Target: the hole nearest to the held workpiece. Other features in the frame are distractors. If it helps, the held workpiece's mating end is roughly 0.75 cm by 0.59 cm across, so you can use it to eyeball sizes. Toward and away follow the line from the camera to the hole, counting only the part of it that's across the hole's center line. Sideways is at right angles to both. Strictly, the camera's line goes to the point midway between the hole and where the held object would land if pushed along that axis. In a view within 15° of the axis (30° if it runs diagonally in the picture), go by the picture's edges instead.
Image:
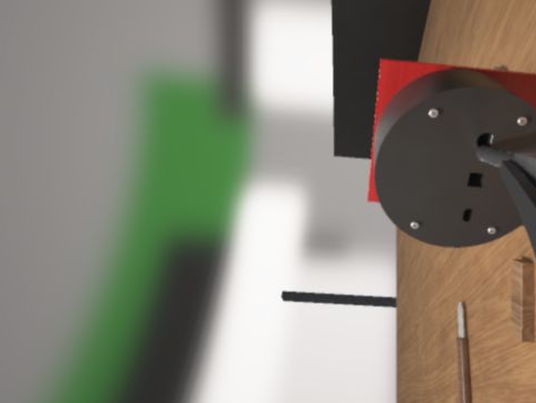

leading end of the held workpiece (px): (483, 153)
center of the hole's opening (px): (485, 141)
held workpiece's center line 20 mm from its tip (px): (500, 158)
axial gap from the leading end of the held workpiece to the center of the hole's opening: 1 mm
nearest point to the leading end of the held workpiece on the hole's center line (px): (486, 142)
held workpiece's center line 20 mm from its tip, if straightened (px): (497, 173)
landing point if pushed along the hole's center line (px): (483, 151)

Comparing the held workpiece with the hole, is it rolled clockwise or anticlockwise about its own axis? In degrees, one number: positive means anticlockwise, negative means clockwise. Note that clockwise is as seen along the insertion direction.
+7

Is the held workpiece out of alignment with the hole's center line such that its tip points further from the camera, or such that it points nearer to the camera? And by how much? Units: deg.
15 degrees further

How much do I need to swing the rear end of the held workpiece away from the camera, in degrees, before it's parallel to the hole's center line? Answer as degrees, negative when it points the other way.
+15

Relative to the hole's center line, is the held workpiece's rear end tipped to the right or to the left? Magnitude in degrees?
13 degrees right

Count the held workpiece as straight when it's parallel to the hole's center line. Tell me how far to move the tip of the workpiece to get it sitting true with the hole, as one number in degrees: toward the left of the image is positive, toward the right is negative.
-13°

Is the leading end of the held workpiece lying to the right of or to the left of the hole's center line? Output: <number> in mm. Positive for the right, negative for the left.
-4

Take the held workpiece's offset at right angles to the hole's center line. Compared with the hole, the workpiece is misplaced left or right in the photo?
Left

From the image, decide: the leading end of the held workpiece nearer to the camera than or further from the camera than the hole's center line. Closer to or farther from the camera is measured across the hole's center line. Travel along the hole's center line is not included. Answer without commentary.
further

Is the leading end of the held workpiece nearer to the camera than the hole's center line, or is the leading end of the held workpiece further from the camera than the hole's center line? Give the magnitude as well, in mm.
4 mm further
